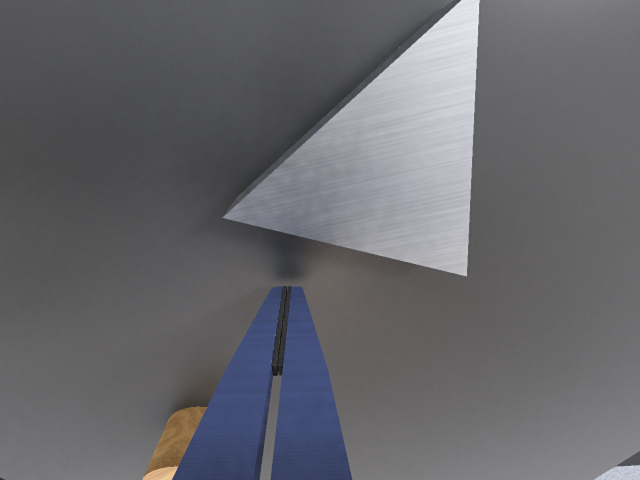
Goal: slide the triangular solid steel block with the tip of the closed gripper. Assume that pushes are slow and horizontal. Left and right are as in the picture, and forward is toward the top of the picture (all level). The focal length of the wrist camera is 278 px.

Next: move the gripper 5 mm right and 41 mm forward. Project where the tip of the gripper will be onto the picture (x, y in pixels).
[295, 184]

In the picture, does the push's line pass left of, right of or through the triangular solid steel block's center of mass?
Left of it

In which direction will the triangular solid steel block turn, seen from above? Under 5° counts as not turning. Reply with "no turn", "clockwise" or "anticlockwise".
clockwise
